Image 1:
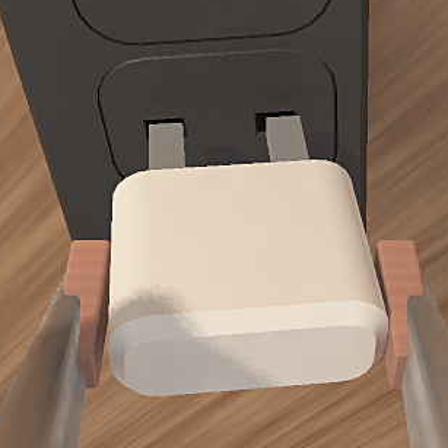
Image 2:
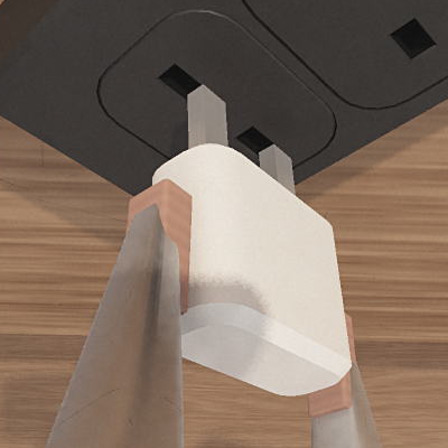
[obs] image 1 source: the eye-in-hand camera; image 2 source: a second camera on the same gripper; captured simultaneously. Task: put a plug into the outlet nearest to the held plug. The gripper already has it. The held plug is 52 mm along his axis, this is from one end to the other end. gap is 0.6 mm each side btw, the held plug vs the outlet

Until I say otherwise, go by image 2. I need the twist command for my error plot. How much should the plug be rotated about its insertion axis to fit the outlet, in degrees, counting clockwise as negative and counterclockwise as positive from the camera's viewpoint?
5°

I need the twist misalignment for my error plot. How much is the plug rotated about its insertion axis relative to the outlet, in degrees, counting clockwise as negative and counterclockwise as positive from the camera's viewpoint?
-5°
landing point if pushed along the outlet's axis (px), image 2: (243, 105)

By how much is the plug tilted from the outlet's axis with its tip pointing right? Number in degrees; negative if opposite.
-5

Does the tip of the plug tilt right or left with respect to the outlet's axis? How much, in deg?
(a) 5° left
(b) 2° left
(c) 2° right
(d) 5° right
a
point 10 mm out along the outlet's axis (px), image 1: (219, 162)
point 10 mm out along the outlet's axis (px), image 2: (217, 150)
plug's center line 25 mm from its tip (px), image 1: (235, 223)

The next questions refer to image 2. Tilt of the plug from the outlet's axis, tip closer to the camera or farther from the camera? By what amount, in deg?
2° closer

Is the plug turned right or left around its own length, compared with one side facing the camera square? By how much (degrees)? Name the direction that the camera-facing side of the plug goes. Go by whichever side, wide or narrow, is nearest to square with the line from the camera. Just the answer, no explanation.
36° left
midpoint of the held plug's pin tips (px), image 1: (224, 126)

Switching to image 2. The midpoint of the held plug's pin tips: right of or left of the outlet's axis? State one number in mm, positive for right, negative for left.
4.8

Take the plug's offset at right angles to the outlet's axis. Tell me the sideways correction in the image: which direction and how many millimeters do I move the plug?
Left, 4.8 mm
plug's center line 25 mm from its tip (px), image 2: (250, 230)
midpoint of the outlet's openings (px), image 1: (220, 126)

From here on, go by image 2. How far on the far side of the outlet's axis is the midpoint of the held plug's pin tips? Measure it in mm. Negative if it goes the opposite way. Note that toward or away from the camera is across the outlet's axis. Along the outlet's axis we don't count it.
-3.0

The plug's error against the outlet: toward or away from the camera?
Toward
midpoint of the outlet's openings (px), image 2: (219, 114)
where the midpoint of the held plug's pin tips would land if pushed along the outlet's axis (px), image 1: (224, 105)
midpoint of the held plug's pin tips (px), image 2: (242, 127)

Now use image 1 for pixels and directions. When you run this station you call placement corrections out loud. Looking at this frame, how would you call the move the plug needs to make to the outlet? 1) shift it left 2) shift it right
1

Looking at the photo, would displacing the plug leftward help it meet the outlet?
Yes

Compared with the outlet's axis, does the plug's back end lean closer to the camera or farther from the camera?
closer
